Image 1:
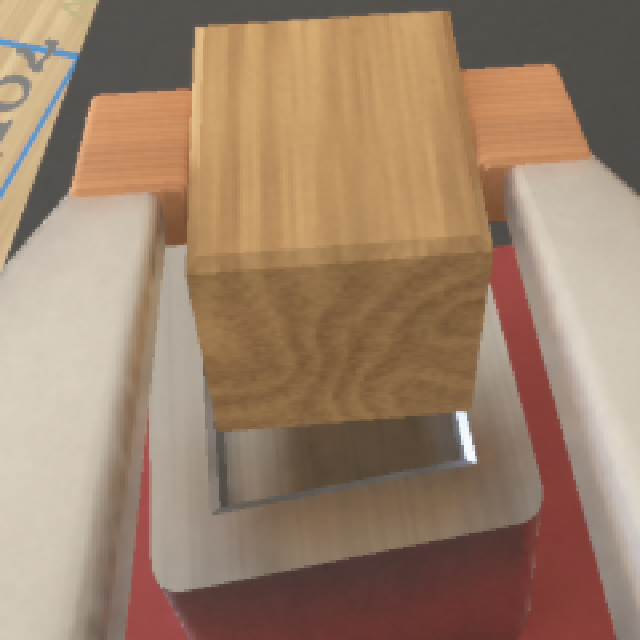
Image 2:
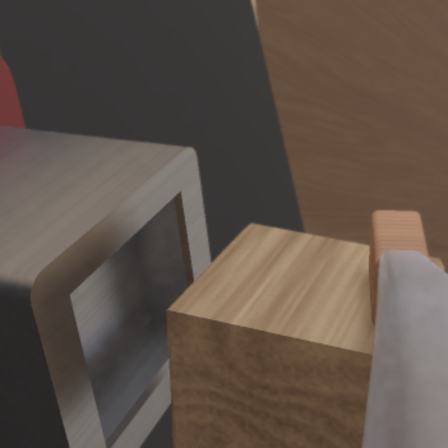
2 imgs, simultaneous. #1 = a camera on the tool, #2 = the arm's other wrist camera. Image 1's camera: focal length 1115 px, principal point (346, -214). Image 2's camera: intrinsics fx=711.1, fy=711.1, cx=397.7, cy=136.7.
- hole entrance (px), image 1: (326, 352)
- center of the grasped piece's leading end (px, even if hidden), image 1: (336, 301)
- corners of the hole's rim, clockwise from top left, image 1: (205, 263), (416, 225), (466, 455), (218, 504)
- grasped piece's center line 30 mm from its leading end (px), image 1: (331, 161)
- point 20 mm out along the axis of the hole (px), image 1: (312, 275)
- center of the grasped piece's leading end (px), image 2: (210, 332)
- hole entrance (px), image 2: (146, 313)
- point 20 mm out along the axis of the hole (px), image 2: (254, 332)
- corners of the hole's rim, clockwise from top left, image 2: (75, 296), (178, 198), (198, 326), (110, 443)
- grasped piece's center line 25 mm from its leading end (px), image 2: (350, 363)
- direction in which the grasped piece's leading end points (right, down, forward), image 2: [-0.97, -0.15, 0.20]
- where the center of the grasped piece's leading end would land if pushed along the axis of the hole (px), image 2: (150, 321)
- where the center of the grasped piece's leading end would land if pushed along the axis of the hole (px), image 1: (343, 343)

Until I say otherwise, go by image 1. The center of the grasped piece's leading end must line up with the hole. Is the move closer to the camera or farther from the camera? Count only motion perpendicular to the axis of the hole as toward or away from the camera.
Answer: closer

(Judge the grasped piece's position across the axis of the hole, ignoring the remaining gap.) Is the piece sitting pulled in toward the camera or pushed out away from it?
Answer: Pushed out away from the camera, 1 mm.

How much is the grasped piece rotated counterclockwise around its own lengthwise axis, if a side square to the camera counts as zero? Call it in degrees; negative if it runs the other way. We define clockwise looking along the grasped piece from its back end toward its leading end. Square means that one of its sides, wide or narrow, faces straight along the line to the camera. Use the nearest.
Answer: 2

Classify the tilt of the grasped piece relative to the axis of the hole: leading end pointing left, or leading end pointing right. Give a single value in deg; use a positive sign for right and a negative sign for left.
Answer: -3

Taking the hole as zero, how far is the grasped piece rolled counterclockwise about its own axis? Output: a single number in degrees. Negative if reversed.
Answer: -4

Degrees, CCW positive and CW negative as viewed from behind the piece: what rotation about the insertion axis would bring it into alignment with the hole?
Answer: 4°

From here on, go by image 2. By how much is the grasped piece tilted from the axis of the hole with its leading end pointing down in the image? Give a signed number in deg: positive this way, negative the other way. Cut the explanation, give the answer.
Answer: -2

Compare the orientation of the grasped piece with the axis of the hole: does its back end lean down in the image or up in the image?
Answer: down
